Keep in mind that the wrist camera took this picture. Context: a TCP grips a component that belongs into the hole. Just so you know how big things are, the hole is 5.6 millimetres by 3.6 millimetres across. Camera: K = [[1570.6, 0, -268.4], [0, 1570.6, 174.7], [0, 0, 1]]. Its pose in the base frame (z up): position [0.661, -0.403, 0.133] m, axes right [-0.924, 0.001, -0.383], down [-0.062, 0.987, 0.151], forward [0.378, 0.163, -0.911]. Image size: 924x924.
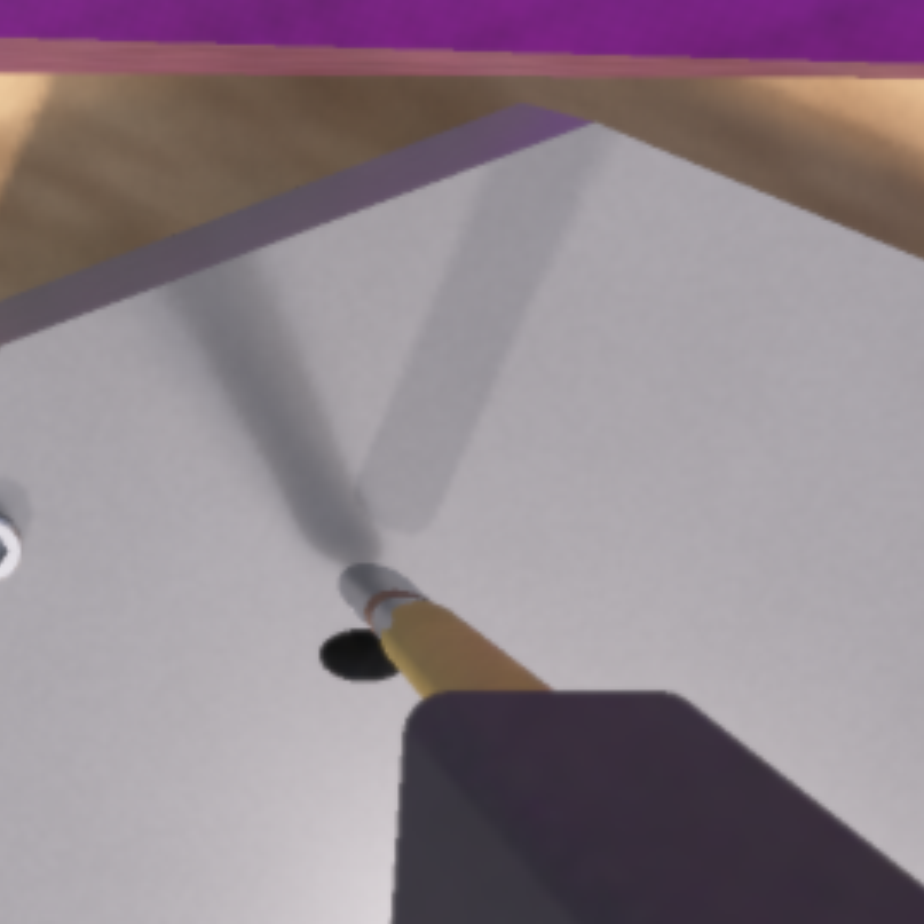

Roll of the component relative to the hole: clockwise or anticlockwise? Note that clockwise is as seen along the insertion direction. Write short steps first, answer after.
Across its tip, its midline runs from (364,615) to (391,568)
Matched to the hole, that would run from (376,618) to (379,565)
So it's rolled about 26° clockwise
=> clockwise
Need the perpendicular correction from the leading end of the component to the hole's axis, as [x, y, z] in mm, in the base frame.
[-0.3, 5.3, -0.1]
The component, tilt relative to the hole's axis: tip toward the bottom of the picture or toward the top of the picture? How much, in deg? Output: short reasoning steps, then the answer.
Tip at (377,592)
10 mm back along its center line: (452,665)
If it were straight, that would be at (440,670)
The difference has a component of 4.8 px toward the top of the picture
At about 17.32 px/mm, that's 4.8 / 17.32 = 0.3 mm
Its rear end leans asin(0.3 / 10) = 2° that way, so its tip points toward the bottom of the picture
=> down, 2°
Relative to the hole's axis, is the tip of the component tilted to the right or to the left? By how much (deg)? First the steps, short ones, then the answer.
Tip at (377,592)
10 mm back along its center line: (452,665)
If it were straight, that would be at (440,670)
The difference has a component of 12.5 px to the right
At about 18.98 px/mm, that's 12.5 / 18.98 = 0.7 mm
Its rear end leans asin(0.7 / 10) = 4° that way, so its tip points to the left
=> left, 4°
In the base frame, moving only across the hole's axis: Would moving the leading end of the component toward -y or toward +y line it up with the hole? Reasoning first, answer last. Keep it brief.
Move to the right ≈ 0.4 mm, along [-0.95, 0.00, -0.32]
Move toward the bottom of the picture ≈ 5.3 mm, along [0.00, 1.00, 0.00]
y: 0.4 × 0.0 + 5.3 × 1.0 = 5.3 mm
=> +y
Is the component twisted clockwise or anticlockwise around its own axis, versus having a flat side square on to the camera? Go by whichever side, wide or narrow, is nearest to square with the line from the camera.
anticlockwise
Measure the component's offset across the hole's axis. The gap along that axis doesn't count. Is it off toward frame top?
Yes
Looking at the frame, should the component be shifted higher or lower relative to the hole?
Lower
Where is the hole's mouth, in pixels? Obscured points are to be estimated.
(364,655)
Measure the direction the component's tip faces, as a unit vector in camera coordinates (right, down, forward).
[0.00, -0.14, 0.99]
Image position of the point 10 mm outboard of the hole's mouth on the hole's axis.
(423,737)
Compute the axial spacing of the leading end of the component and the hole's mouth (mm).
2.5 mm
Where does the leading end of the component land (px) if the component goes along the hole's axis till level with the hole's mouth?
(364,575)
